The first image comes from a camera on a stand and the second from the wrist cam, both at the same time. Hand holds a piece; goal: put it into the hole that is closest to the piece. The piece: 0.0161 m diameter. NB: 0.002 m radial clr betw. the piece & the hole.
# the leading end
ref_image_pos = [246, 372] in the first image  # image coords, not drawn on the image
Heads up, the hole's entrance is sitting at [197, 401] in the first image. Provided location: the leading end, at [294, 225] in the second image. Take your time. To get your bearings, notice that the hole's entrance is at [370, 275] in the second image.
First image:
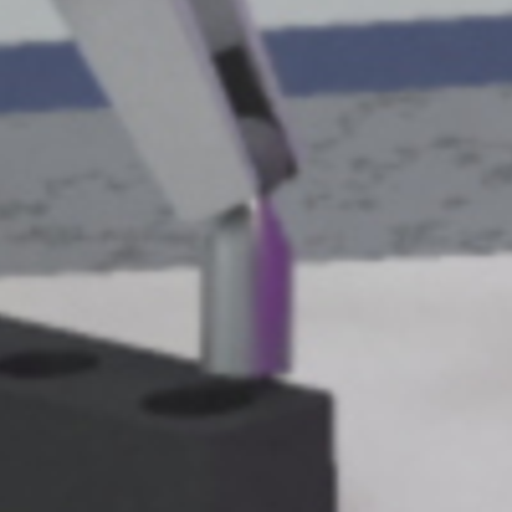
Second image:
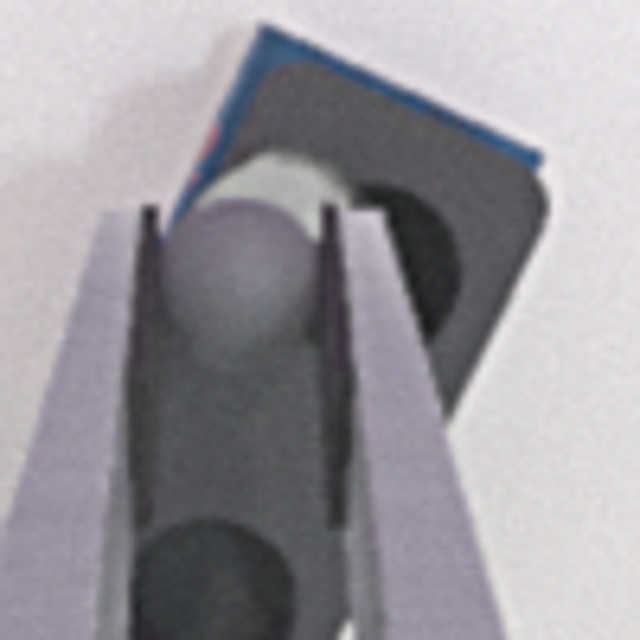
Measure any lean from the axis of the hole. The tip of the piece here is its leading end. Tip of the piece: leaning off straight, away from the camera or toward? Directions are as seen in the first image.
Toward

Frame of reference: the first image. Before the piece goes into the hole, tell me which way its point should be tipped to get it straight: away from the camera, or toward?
Away

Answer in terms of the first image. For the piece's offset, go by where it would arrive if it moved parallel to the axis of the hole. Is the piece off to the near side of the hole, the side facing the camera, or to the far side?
far

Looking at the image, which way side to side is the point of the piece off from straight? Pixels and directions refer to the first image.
Left

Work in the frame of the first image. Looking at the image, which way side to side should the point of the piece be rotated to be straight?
Right
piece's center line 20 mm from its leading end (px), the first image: [247, 259]
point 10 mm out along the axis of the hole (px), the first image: [195, 345]
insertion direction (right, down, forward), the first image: [0.00, 0.98, 0.22]
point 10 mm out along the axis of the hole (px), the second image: [377, 289]
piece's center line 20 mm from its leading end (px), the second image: [268, 252]
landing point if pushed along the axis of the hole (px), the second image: [293, 221]
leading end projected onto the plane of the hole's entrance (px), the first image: [247, 390]

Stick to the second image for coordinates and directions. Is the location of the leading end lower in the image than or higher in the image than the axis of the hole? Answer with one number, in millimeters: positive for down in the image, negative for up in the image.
-5.8

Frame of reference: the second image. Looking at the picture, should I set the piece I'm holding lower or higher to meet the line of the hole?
lower
